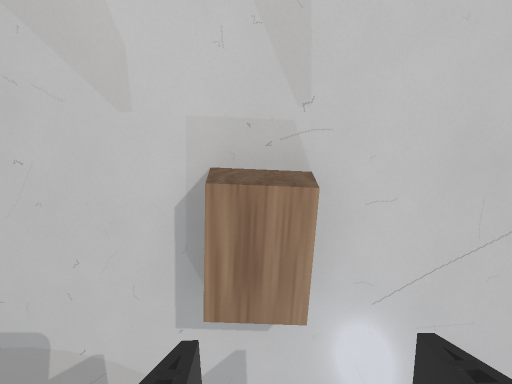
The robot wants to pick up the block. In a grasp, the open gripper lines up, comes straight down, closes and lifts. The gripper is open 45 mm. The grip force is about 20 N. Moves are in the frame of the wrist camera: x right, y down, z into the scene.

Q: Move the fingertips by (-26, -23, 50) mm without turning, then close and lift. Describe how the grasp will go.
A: A finger hits the block on the way in.
